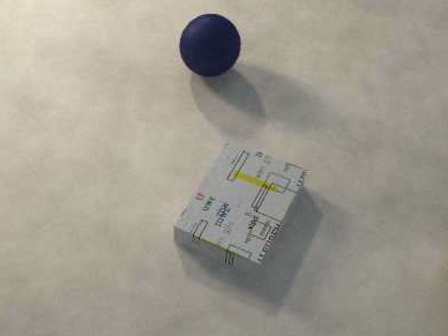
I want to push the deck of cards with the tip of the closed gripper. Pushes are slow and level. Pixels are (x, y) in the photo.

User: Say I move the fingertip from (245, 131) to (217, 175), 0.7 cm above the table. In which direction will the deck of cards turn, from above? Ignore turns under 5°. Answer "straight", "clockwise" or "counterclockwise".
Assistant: counterclockwise

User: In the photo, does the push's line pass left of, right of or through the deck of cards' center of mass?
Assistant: Left of it

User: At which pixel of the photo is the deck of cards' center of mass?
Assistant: (241, 204)
